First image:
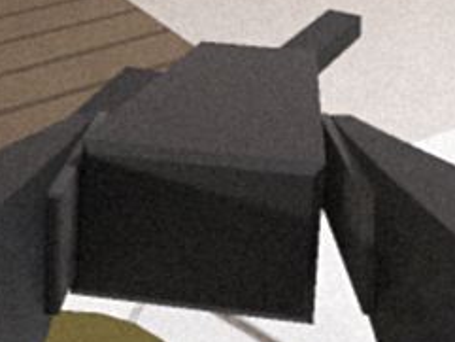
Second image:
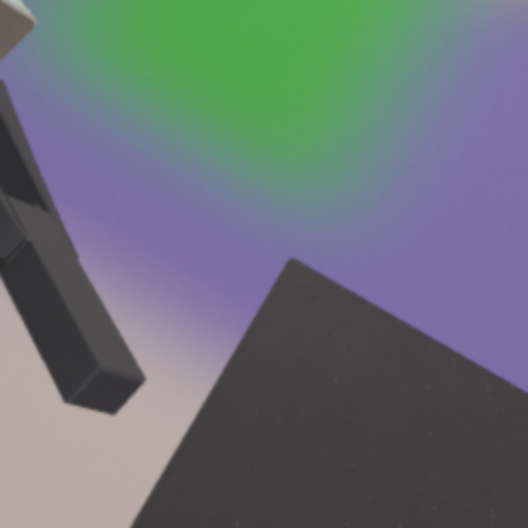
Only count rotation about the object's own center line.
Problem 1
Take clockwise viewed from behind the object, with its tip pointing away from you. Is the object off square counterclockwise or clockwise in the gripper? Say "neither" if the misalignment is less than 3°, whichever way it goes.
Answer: clockwise
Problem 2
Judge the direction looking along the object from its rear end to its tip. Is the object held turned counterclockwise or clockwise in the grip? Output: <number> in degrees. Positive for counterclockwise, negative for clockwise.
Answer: -4.0
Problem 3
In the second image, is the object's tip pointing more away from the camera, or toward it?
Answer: toward
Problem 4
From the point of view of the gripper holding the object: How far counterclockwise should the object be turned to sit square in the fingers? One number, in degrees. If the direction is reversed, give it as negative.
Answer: 4.0
